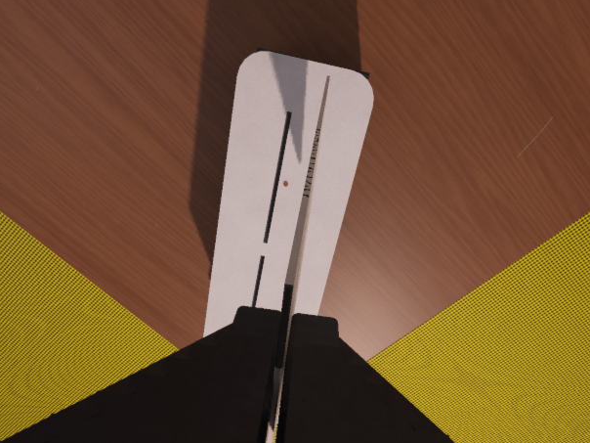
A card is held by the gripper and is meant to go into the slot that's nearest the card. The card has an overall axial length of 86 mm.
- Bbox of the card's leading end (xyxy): [305, 80, 329, 225]
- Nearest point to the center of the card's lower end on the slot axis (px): (269,200)
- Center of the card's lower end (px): (316,161)
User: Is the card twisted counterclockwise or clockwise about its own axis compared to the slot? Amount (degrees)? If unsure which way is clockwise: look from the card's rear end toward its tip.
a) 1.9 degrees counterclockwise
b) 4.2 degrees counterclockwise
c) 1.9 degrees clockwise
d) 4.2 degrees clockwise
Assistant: b
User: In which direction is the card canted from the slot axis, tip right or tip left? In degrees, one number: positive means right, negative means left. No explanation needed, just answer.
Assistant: 3.2
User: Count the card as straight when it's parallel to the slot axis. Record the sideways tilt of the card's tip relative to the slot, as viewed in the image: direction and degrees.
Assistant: Right, 3.2°
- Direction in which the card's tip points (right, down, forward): [0.09, -0.54, 0.84]
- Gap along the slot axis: 21.8 mm
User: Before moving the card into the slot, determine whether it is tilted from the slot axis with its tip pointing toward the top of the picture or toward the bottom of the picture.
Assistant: Up
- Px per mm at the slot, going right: 2.5
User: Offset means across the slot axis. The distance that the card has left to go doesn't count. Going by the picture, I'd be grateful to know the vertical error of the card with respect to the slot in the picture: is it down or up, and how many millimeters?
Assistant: Up, 13.9 mm
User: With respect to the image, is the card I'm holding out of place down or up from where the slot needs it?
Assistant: up
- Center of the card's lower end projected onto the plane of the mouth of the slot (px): (317,147)
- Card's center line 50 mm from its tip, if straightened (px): (312,220)
